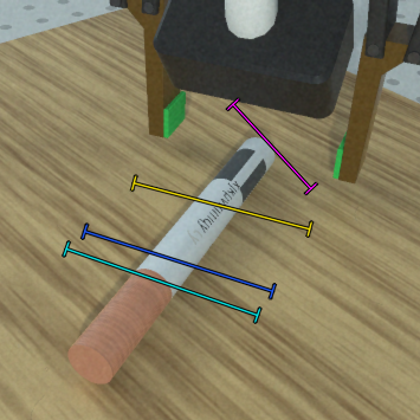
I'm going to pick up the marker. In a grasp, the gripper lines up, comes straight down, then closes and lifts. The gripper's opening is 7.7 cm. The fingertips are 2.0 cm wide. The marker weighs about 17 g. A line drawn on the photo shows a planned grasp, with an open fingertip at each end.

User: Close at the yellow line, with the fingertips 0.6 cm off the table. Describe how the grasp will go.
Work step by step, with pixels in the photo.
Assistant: Open fingertips: (133, 183) and (309, 229)
Way in: clear.
The fingers overlap it by 1.0 cm from their tips.
Width at the pads: 1.6 cm
Once gripped, the pads press on it head-on.
Weight: about 17 g
Center of mass: (188, 240), 2.8 cm horizontally from the middle of where it's gripped
The pads can hold that.
Answer: It's held firmly, and lifts cleanly.
